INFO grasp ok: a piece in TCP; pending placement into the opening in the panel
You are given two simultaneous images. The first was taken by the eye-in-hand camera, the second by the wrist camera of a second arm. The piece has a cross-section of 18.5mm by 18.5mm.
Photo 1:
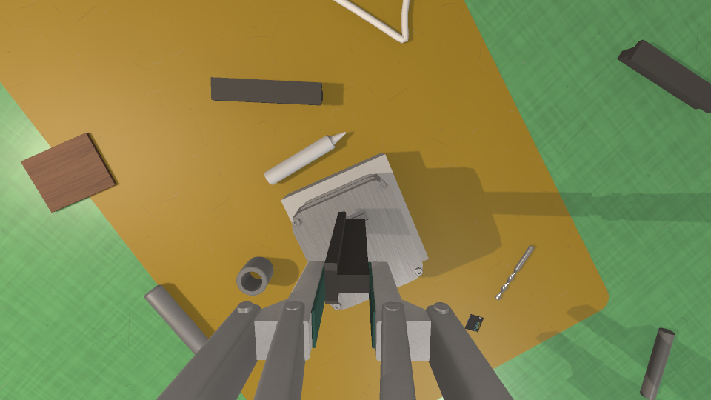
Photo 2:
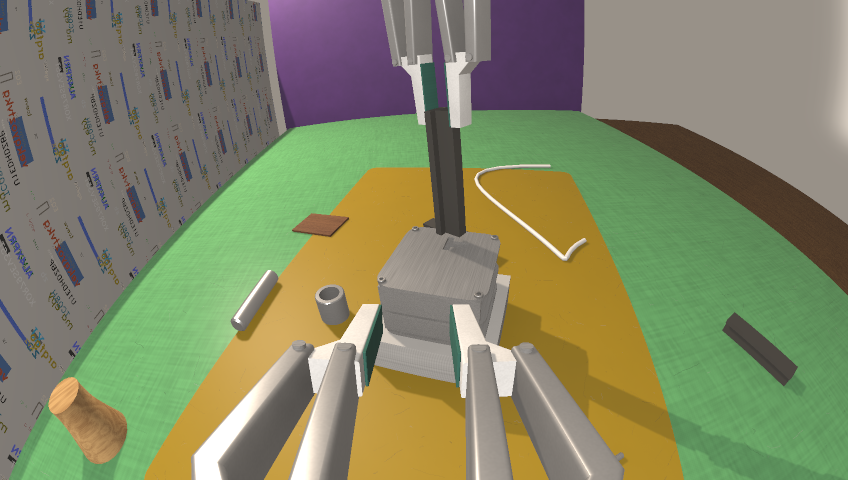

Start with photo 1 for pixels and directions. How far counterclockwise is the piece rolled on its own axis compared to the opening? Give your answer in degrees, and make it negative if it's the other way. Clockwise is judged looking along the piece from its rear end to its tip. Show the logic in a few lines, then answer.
Across its tip, its midline runs from (338, 224) to (365, 224)
Matched to the opening, that would run from (339, 229) to (363, 219)
So it's rolled about 24° clockwise
Answer: -24
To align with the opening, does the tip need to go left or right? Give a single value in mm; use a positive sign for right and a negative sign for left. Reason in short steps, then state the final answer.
Tip at (351, 224), opening at (354, 219)
Gap along the axis ≈ 11.2 mm
Pushed straight in, it lands at (351, 220)
Its miss has a component of 3.4 px left
Scale that way ≈ 1.37 px/mm
Offset = 3.4 / 1.37 = 2.5 mm
Answer: +2.5
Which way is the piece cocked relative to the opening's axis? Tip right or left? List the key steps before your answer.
Tip at (351, 224)
50 mm back along its center line: (349, 248)
If it were straight, that would be at (353, 247)
The difference has a component of 3.7 px left
At about 1.82 px/mm, that's 3.7 / 1.82 = 2.0 mm
Its rear end leans asin(2.0 / 50) = 2° that way, so its tip points right
Answer: Right
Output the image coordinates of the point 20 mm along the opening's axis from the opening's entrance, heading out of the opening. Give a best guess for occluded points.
(355, 226)
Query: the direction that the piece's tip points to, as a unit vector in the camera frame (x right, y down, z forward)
[0.01, -0.19, 0.98]
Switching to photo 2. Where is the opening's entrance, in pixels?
(456, 244)
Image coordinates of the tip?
(453, 231)
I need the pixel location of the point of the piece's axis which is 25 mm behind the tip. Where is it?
(451, 202)
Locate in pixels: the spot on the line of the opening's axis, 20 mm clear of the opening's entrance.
(456, 222)
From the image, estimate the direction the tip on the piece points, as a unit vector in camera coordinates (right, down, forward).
[0.10, 0.85, 0.51]
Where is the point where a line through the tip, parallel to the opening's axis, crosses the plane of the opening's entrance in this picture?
(453, 244)
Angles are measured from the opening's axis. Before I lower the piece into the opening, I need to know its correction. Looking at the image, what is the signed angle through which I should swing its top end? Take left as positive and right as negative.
-2°
